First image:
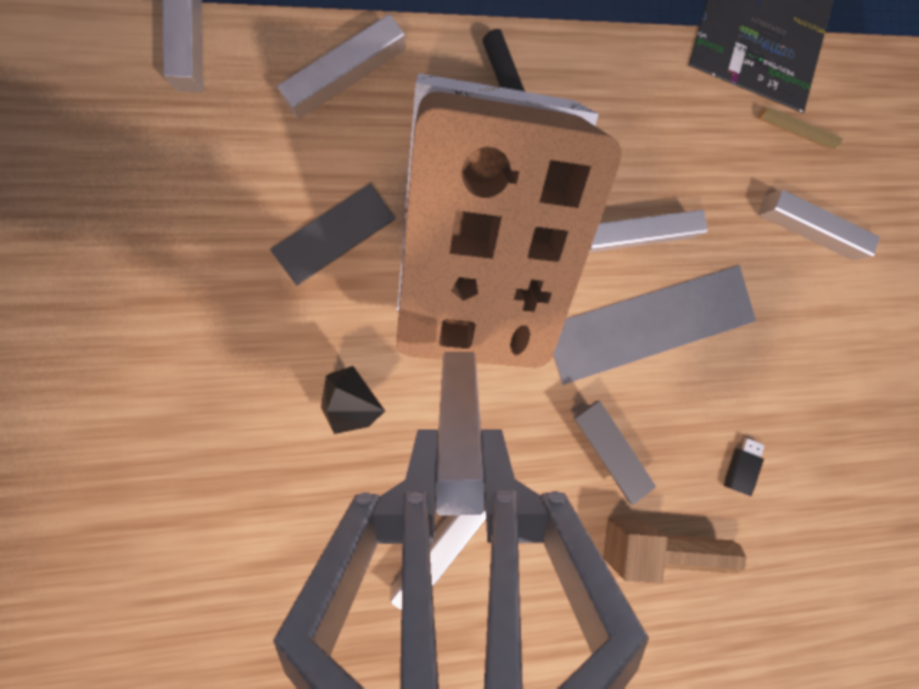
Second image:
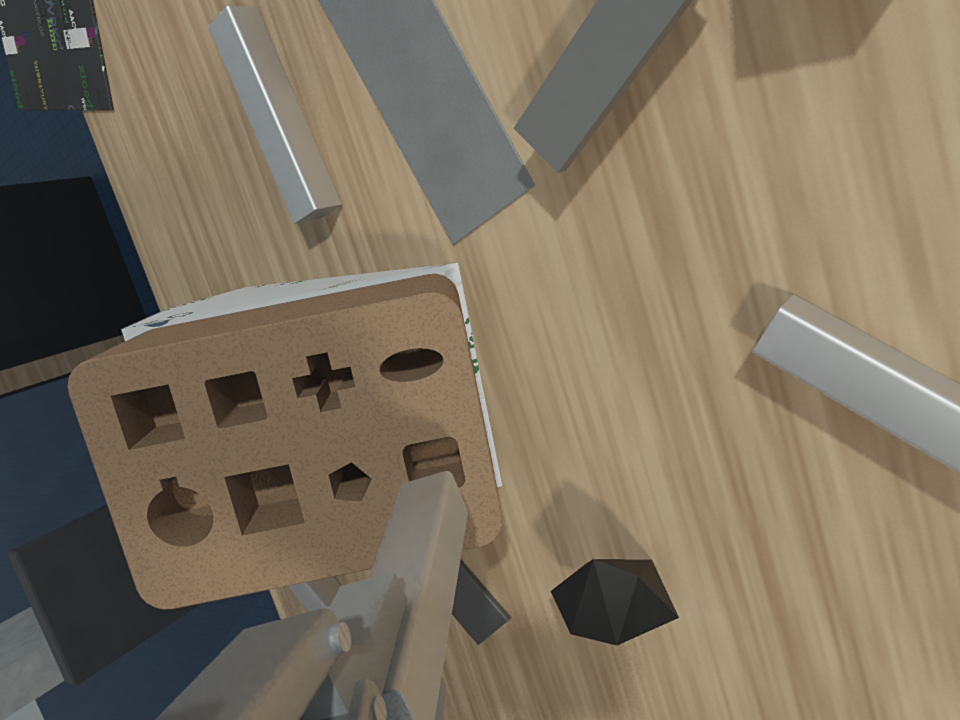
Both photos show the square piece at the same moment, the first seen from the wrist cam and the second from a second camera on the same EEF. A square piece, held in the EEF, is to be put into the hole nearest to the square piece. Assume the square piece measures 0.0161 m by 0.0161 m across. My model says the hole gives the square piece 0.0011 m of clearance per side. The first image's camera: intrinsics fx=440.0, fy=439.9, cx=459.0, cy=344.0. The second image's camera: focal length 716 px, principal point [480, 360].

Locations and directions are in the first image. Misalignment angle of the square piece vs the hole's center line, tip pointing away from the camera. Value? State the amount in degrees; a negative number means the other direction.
+8
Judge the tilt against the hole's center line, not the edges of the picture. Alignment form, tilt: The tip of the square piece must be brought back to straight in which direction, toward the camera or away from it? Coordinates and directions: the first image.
The tip must be brought back 8° toward the camera.
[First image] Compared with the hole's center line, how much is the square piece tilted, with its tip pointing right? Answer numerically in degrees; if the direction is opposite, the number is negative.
+2
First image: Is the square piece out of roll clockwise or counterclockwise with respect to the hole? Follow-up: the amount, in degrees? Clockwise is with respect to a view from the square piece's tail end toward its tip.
Counterclockwise, 9°
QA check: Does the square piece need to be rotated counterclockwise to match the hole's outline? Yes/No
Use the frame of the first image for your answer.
No
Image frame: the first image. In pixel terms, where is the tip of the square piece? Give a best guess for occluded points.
[459, 365]
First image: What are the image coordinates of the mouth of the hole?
[457, 334]
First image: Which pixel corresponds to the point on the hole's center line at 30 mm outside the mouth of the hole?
[459, 369]
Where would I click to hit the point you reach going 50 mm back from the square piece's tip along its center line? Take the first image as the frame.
[459, 431]
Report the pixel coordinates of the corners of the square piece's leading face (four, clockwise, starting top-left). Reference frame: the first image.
[442, 351], [475, 351], [475, 379], [443, 379]
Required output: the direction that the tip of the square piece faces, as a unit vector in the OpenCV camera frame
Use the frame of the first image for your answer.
[0.00, -0.47, 0.88]
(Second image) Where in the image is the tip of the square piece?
[434, 500]
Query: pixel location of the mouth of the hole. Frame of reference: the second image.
[434, 466]
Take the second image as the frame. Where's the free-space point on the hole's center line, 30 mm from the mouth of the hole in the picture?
[432, 506]
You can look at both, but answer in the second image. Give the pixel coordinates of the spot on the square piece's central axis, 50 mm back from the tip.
[406, 611]
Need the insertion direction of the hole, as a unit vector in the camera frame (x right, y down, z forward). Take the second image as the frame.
[-0.05, -0.23, 0.97]
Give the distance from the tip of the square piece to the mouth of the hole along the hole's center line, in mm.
26 mm
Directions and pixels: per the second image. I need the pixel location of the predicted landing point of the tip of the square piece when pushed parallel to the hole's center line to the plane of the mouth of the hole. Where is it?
[435, 466]
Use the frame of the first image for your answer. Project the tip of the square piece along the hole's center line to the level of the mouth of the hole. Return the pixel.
[457, 335]
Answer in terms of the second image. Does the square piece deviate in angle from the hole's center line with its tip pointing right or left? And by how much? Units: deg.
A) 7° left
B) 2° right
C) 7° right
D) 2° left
C
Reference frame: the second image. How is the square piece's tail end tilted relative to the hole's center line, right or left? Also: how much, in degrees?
Left, 7°
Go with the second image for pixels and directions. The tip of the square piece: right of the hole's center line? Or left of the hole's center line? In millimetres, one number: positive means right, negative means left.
0
